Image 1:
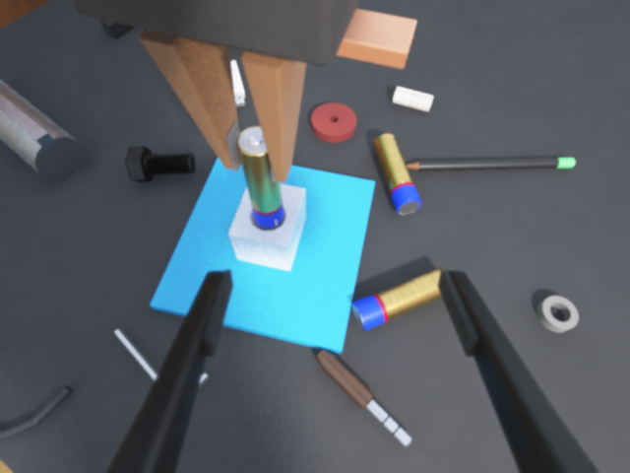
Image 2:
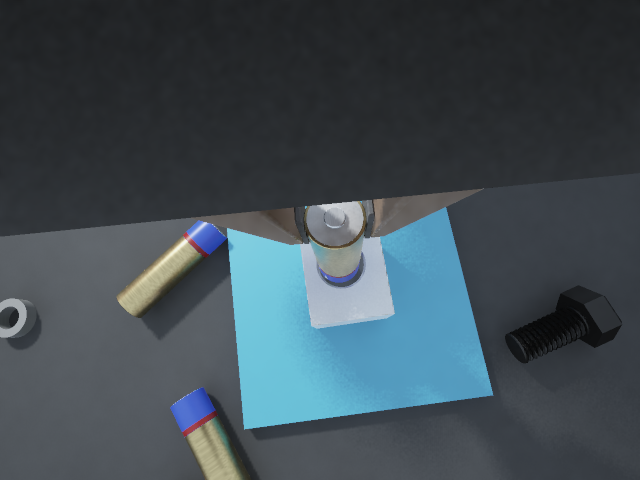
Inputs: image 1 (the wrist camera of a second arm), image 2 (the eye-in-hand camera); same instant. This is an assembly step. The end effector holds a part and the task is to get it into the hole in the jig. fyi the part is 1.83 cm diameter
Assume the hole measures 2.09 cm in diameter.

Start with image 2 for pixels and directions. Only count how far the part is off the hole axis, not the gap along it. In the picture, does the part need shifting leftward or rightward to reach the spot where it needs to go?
It needs shifting rightward.
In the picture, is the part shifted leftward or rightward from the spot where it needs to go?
It's shifted leftward.
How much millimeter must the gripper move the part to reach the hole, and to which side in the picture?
0.9 mm to the right
